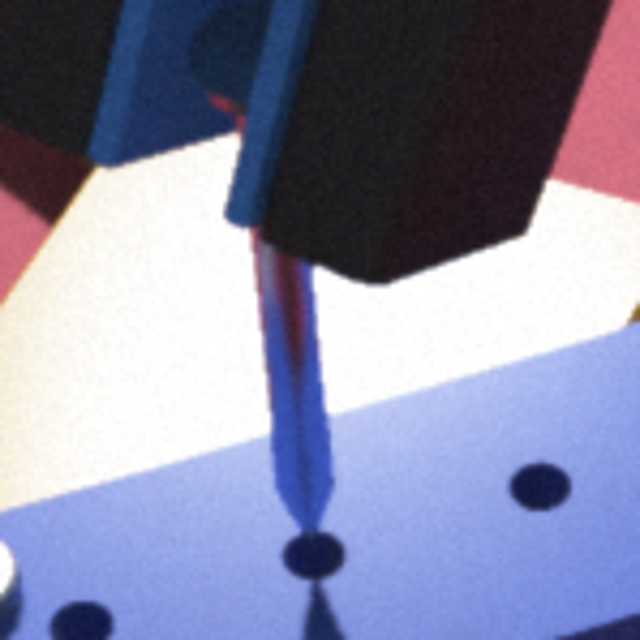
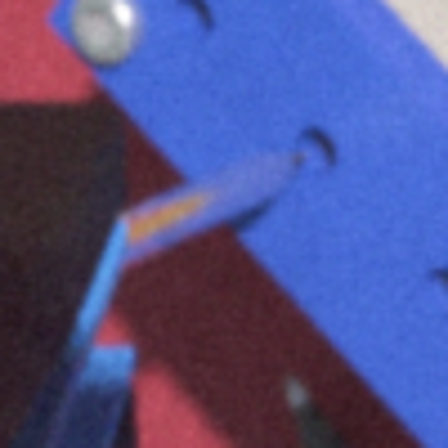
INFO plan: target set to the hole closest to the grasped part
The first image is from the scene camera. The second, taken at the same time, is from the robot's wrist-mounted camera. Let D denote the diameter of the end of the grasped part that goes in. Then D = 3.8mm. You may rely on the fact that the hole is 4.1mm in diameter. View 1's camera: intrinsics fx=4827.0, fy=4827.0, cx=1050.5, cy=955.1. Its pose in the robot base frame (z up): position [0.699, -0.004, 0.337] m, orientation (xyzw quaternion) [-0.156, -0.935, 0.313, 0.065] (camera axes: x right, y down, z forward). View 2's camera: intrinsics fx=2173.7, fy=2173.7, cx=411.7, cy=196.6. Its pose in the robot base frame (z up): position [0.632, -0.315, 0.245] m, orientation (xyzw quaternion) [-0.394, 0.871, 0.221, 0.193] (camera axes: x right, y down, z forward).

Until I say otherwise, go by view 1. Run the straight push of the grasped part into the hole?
Yes. It's lined up and straight, so guide it straight in.
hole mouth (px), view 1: [314, 555]
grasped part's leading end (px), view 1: [310, 538]
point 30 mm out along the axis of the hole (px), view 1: [276, 244]
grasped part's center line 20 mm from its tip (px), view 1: [290, 337]
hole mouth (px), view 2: [315, 152]
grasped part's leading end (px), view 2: [303, 156]
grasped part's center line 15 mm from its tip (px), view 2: [186, 211]
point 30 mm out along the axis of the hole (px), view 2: [66, 264]
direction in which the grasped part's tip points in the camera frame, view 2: [0.55, -0.29, 0.78]
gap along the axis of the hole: 1.7 mm
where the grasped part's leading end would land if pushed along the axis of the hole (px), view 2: [315, 150]
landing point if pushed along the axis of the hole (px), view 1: [312, 554]

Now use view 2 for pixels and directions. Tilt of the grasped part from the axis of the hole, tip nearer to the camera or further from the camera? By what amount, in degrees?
0°

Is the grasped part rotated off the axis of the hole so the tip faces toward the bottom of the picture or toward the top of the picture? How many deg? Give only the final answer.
1° up
